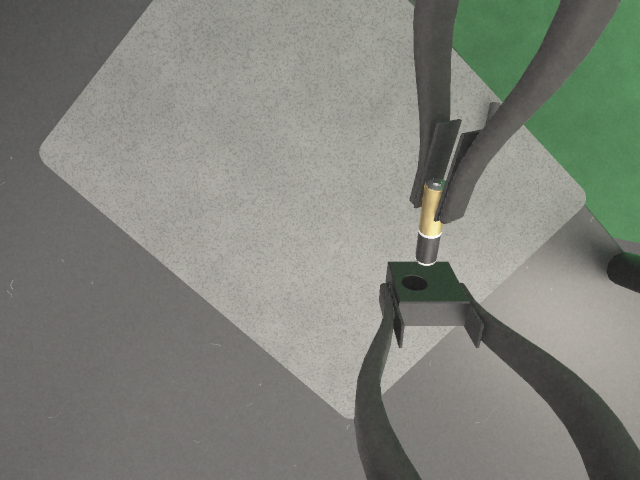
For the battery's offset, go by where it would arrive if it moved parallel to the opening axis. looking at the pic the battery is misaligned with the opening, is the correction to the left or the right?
to the left
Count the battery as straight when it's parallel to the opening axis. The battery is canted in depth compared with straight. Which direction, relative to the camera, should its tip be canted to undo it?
Toward the camera
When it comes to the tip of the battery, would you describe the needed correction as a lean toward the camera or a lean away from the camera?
Toward
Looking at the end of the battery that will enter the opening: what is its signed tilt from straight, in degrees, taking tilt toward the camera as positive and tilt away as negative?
-10°
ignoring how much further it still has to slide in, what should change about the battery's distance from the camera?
make it farther
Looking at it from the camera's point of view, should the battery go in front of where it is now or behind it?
behind
